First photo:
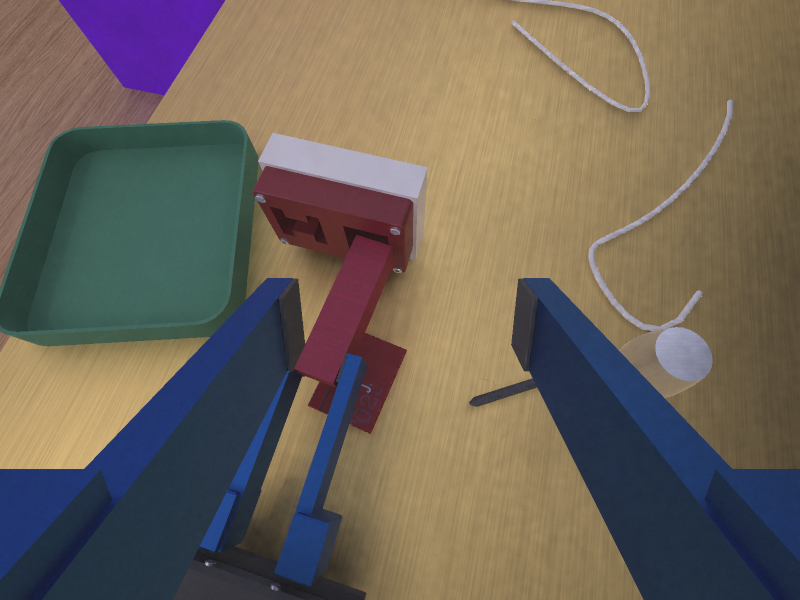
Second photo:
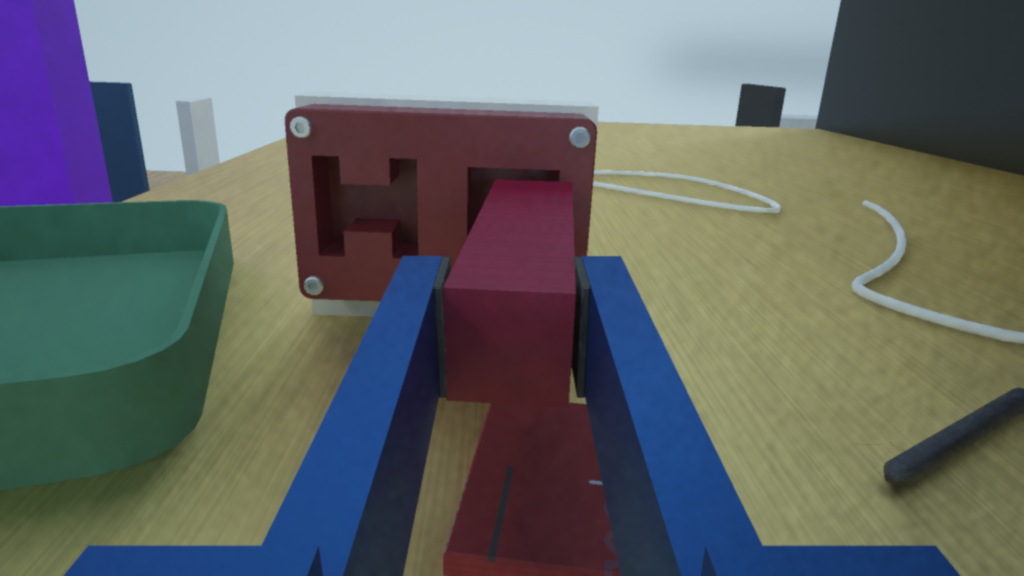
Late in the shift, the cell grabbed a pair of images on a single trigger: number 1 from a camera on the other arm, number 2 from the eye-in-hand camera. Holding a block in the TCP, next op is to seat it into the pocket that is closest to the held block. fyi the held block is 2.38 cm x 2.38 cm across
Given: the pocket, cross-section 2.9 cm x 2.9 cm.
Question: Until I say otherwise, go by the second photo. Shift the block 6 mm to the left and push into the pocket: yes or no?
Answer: No. Swing the block's tail end 5 degrees to the right, pivoting on its leading end. Then make that move, and slide it straight in.

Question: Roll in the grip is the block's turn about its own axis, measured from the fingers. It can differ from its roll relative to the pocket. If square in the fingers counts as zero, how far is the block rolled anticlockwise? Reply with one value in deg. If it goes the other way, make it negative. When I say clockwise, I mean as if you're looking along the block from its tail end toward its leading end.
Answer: -1
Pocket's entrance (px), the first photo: (367, 243)
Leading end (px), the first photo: (375, 249)
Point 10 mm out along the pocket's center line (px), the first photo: (362, 256)
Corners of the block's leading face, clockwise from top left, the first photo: (356, 234), (391, 246), (394, 262), (361, 252)
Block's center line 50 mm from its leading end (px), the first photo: (345, 318)
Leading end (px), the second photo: (532, 217)
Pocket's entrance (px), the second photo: (512, 213)
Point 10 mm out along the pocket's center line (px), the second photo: (512, 221)
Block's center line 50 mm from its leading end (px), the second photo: (522, 274)
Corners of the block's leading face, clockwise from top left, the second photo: (495, 179), (572, 182), (568, 254), (495, 251)
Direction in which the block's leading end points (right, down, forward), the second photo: [0.08, -0.38, 0.92]
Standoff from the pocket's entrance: 3 mm
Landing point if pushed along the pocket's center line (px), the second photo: (532, 216)
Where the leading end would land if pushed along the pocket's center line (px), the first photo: (377, 245)
